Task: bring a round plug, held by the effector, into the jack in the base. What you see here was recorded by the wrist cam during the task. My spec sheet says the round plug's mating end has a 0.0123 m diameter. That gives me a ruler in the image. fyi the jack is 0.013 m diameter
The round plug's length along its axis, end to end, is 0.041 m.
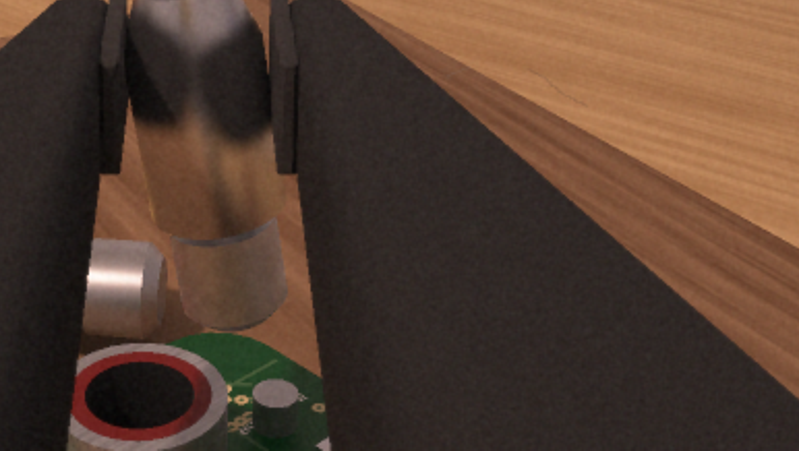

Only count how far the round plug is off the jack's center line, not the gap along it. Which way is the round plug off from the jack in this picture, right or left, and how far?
Right, 11.5 mm

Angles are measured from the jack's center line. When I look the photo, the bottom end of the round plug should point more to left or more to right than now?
left
